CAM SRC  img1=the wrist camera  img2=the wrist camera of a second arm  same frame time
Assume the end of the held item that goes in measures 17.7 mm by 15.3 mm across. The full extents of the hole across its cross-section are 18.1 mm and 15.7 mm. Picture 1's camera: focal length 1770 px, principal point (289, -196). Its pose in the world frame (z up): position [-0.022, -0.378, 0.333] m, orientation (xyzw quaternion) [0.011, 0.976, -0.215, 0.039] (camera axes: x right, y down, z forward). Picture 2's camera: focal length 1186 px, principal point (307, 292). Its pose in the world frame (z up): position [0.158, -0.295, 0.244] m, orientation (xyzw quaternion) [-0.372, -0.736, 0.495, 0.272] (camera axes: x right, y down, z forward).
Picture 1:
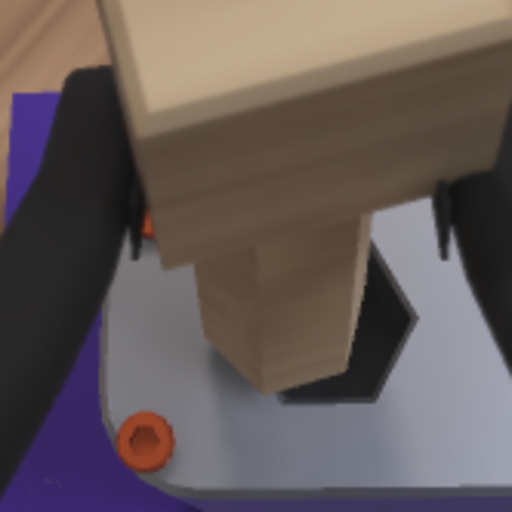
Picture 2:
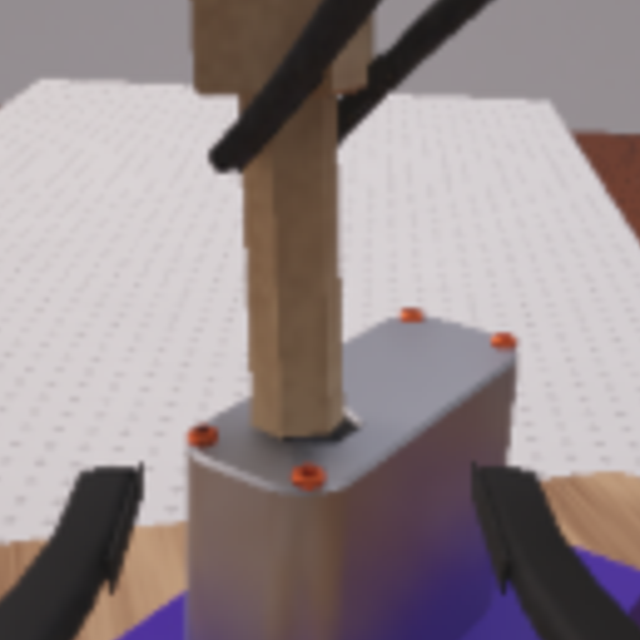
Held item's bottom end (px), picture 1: (284, 312)
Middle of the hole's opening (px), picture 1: (326, 319)
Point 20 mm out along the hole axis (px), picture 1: (314, 286)
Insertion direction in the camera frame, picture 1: [0.08, 0.42, 0.90]
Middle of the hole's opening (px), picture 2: (313, 421)
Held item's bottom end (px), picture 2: (298, 422)
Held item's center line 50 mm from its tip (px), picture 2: (289, 156)
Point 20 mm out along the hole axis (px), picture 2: (317, 324)
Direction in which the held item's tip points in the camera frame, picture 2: [0.03, 0.97, 0.23]
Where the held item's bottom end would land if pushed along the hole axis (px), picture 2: (297, 428)
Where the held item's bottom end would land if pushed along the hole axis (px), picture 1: (285, 314)
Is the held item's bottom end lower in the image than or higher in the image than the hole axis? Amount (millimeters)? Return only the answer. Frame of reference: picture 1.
Higher, 1 mm
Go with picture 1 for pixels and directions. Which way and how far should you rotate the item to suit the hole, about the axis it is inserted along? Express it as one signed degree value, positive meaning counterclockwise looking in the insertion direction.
-16°
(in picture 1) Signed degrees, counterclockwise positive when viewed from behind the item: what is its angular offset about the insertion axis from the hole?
+16
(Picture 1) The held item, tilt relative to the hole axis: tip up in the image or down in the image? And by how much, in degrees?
Down, 7°
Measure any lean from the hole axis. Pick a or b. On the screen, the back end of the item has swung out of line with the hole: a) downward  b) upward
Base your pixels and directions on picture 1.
b
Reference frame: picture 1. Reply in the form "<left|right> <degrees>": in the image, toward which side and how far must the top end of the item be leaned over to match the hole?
left 5
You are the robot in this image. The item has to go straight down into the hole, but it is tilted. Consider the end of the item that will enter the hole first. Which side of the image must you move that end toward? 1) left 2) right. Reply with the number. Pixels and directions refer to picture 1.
2
